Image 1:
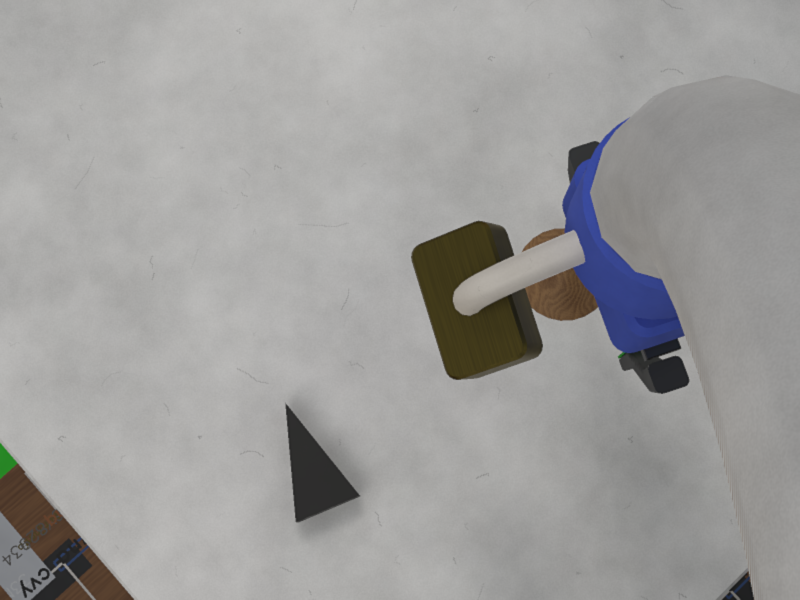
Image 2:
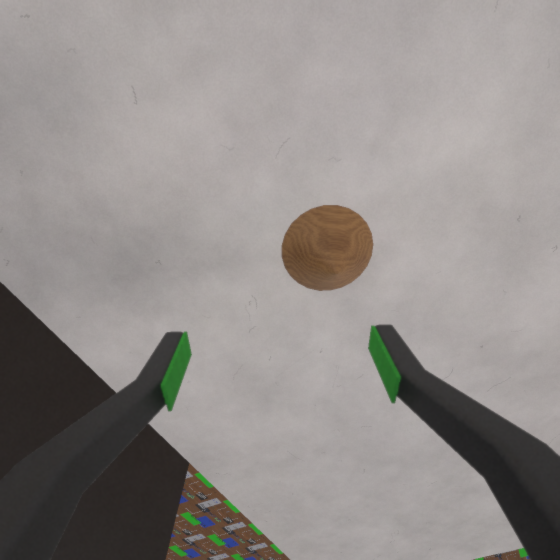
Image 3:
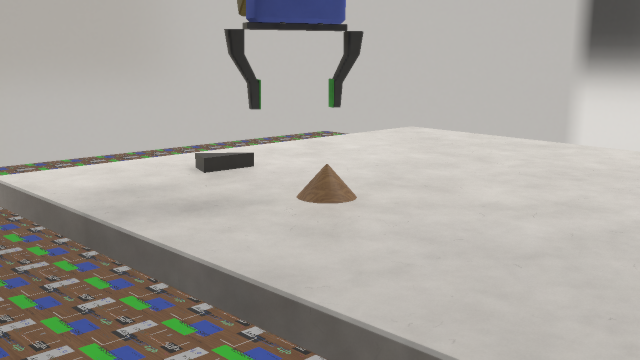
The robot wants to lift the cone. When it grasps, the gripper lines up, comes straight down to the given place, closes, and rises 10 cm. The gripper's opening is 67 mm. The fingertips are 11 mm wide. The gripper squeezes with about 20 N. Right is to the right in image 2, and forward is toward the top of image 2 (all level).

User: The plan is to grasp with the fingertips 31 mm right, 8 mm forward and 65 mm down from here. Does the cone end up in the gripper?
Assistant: No
